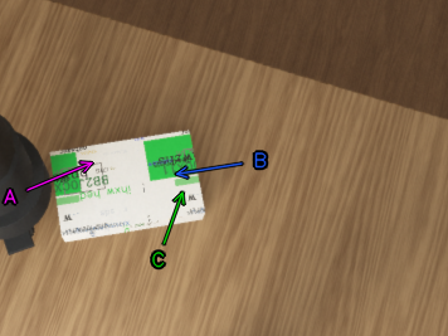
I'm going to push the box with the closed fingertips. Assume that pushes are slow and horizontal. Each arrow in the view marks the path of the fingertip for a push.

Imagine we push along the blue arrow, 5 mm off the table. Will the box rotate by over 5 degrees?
No
